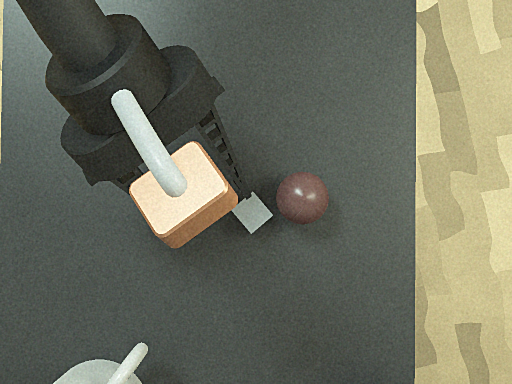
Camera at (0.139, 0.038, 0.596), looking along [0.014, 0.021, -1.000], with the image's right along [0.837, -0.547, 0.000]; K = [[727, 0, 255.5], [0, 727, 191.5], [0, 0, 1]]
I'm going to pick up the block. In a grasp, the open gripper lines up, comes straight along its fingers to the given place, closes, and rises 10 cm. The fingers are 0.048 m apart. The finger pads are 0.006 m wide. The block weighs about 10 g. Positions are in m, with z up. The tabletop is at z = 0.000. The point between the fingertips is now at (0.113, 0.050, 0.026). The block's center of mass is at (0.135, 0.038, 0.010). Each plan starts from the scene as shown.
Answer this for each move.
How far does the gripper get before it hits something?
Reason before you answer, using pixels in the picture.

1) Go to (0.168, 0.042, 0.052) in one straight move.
Path of the gripper's tip: (220, 215) to (286, 183)
Height above the table: 0.026 m to 0.052 m
Nothing is in the way.
Answer: All the way

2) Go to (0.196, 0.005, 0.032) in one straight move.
Path of the gripper's tip: (220, 215) to (341, 206)
Height above the table: 0.026 m to 0.032 m
After 0.022 m, a finger hits the ball at (280, 193).
Answer: About 0.022 m

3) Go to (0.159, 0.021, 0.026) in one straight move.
Path of the gripper's tip: (220, 215) to (289, 213)
Height above the table: 0.026 m to 0.026 m
After 0.022 m, a finger hits the ball at (279, 195).
Answer: About 0.022 m

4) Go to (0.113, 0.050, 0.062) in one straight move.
Path of the gripper's tip: (220, 215) to (218, 216)
Height above the table: 0.026 m to 0.062 m
Nothing is in the way.
Answer: All the way

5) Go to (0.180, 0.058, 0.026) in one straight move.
Path of the gripper's tip: (220, 215) to (286, 159)
Height above the table: 0.026 m to 0.026 m
Nothing is in the way.
Answer: All the way
